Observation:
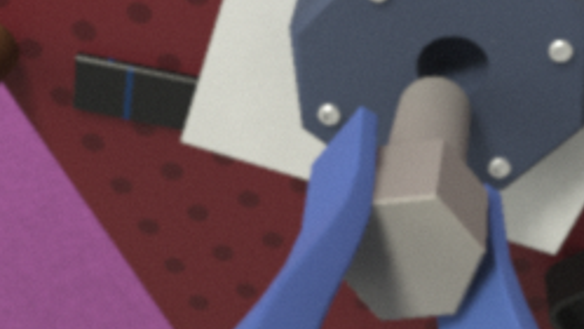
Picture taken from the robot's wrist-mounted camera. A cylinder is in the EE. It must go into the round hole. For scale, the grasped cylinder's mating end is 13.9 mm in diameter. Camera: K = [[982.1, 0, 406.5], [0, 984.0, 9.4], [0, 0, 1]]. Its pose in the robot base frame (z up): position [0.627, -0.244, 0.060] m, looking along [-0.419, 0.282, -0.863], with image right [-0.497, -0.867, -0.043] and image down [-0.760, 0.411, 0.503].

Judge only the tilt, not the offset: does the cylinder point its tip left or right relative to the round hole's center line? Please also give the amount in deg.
3 degrees right
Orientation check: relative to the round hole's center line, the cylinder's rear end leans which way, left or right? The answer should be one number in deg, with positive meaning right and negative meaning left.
-3
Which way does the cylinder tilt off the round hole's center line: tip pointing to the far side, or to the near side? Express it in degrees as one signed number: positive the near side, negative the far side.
-13
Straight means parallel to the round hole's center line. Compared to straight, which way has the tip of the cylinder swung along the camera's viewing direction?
Away from the camera
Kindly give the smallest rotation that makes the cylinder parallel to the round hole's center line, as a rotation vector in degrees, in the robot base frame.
[-4, -13, 0]
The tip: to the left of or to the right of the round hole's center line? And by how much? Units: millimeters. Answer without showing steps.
3 mm left
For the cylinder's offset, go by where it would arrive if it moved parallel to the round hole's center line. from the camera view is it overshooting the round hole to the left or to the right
to the left
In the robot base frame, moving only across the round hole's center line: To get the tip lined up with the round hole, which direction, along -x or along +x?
+x
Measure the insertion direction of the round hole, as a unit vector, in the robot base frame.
[0.00, 0.00, -1.00]
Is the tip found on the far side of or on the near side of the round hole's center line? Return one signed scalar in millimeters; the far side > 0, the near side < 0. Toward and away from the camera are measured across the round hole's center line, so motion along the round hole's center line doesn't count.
+7
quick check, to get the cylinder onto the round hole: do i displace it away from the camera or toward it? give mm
toward the camera, 7 mm
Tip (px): (434, 110)
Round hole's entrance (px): (452, 67)
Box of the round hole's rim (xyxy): [416, 35, 489, 97]
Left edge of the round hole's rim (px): (416, 66)
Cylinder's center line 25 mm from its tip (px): (424, 168)
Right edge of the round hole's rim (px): (489, 67)
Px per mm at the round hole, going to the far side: 4.3
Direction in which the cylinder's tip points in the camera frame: [0.10, -0.29, 0.95]
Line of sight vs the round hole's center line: 34 degrees
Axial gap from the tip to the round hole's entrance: 5 mm
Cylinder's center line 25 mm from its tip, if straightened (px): (431, 197)
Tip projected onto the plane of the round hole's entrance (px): (435, 95)
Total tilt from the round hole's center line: 14 degrees
